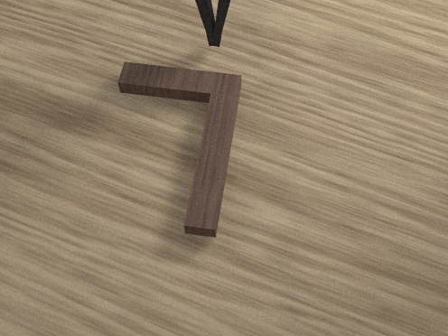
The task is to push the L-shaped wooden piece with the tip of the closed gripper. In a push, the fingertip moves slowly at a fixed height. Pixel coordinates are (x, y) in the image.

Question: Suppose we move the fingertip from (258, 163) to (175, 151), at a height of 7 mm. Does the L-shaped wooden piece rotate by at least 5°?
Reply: Yes
